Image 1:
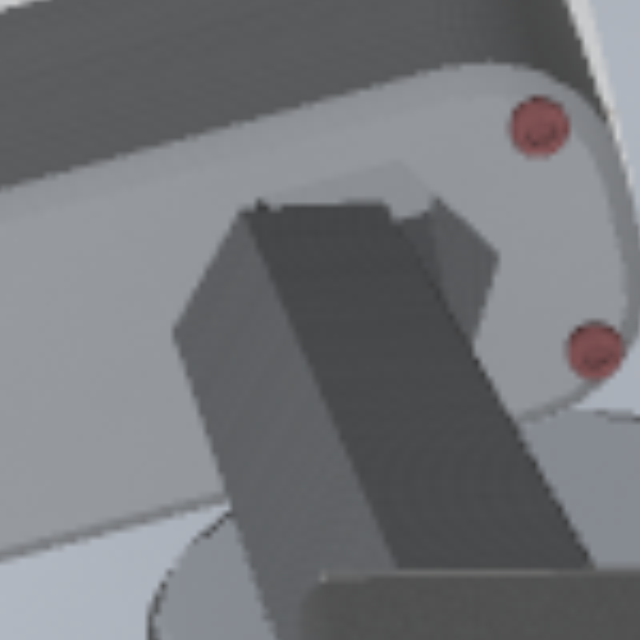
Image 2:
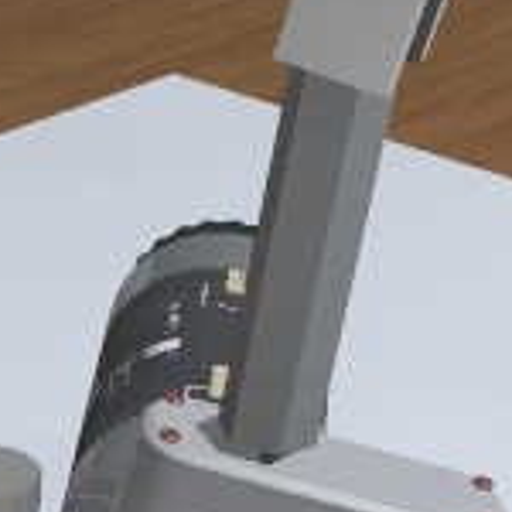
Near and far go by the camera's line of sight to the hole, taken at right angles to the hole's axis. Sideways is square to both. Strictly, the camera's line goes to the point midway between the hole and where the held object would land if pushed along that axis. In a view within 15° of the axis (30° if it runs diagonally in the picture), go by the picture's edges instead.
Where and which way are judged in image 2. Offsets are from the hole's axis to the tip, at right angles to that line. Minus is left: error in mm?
3.9 mm
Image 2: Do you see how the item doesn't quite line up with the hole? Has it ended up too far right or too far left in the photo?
It's ended up too far right.
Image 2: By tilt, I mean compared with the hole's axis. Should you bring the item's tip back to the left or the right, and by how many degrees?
The left, 7°
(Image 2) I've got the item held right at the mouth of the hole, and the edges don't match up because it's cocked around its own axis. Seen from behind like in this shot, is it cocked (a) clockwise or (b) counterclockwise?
a
